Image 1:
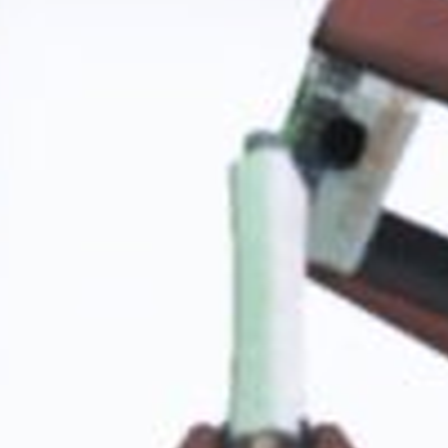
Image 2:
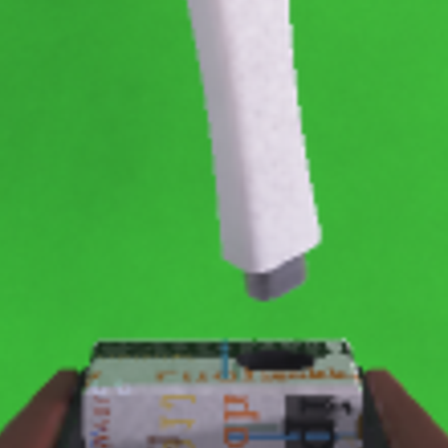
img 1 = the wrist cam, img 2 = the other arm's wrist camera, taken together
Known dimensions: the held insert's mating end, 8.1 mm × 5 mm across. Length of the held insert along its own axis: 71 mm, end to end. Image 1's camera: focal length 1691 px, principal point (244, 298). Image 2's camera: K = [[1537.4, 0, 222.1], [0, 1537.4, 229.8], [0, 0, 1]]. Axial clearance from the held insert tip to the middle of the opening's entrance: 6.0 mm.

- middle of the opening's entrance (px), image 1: (342, 144)
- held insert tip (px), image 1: (266, 148)
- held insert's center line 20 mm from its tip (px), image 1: (267, 281)
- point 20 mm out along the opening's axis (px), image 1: (317, 250)
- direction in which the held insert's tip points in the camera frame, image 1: [0.00, -0.81, 0.58]
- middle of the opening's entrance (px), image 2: (275, 360)
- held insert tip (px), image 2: (276, 284)
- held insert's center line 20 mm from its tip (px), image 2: (255, 129)
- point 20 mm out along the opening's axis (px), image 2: (277, 186)
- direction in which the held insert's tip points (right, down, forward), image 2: [0.13, 0.86, 0.50]
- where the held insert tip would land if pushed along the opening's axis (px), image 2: (275, 332)
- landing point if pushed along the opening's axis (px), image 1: (275, 118)

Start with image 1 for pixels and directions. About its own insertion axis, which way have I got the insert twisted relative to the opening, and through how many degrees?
Counterclockwise, through 36 degrees.

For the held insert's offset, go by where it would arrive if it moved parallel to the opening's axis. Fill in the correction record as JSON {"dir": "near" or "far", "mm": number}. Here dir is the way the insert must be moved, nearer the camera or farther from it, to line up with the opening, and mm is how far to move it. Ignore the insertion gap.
{"dir": "far", "mm": 1.3}

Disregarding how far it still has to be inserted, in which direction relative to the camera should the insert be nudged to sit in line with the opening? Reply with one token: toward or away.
away

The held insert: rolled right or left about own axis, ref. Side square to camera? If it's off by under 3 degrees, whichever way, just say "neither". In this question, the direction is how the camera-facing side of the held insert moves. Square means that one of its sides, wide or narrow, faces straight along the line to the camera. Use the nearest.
left

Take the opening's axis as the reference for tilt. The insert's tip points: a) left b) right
a

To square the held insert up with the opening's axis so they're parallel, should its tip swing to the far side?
yes

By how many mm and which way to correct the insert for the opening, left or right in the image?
8.9 mm right

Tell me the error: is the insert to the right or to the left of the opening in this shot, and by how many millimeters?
To the left, 8.9 millimeters
